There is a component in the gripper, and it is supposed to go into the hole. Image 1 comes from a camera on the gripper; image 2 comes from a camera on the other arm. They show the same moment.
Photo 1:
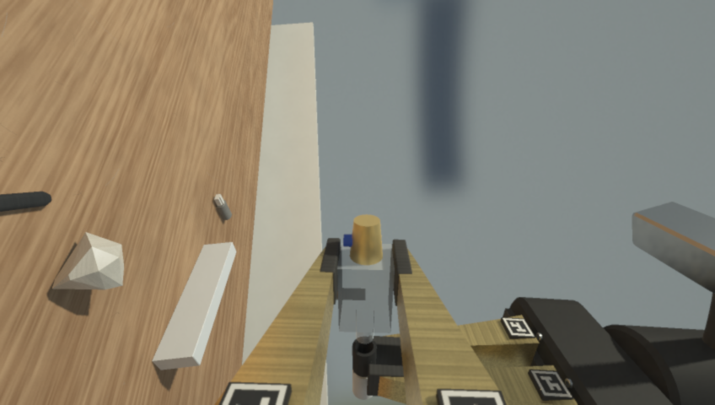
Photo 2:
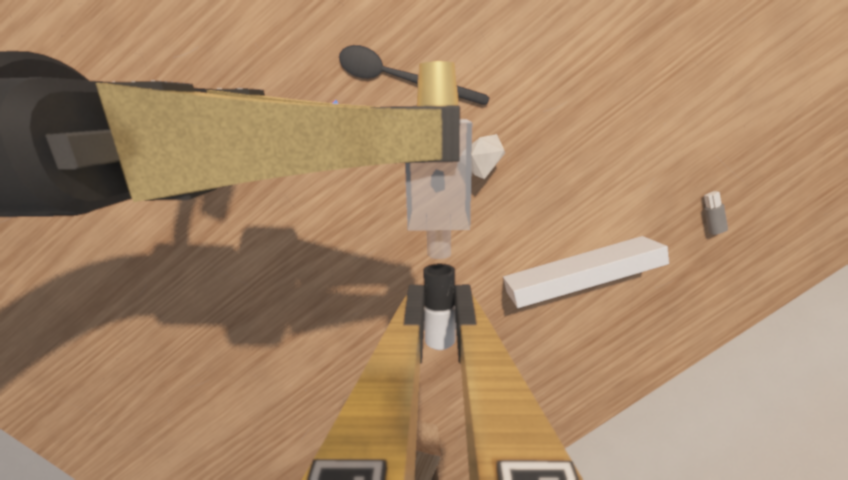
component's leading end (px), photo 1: [364, 336]
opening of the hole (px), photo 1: [364, 346]
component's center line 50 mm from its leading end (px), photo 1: [365, 270]
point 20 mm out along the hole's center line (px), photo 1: [364, 322]
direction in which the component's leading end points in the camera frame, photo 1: [-0.01, 0.92, 0.39]
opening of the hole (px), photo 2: [439, 269]
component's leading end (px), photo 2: [439, 254]
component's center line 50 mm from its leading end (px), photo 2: [437, 145]
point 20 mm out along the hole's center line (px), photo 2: [438, 230]
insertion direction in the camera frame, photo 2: [0.02, 0.94, 0.35]
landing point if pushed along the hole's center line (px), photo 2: [439, 269]
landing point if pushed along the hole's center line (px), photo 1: [364, 346]

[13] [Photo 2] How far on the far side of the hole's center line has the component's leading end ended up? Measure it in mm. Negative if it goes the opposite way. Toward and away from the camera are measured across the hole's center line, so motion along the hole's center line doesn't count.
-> 0
